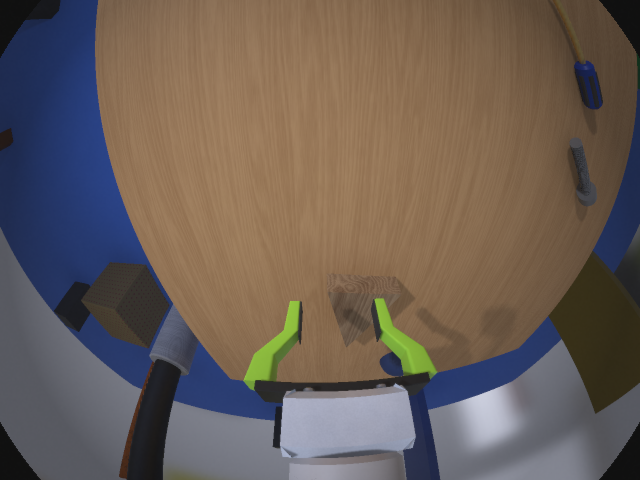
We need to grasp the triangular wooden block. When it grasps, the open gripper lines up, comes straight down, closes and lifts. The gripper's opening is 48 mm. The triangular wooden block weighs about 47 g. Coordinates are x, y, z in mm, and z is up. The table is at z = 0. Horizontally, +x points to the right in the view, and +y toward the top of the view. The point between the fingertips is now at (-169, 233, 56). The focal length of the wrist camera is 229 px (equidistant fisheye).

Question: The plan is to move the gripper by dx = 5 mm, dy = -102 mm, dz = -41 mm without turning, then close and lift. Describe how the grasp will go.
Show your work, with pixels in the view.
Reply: Open fingertips: (313, 333) and (356, 331)
Their height above the table: 15 mm
Way in: a finger hits the triangular wooden block at (358, 335).
Answer: A finger hits the triangular wooden block on the way in.
